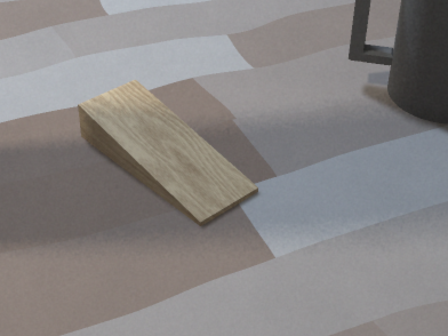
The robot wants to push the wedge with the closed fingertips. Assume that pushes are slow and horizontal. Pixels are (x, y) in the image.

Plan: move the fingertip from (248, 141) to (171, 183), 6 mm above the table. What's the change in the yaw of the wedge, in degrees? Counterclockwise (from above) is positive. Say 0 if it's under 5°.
-39
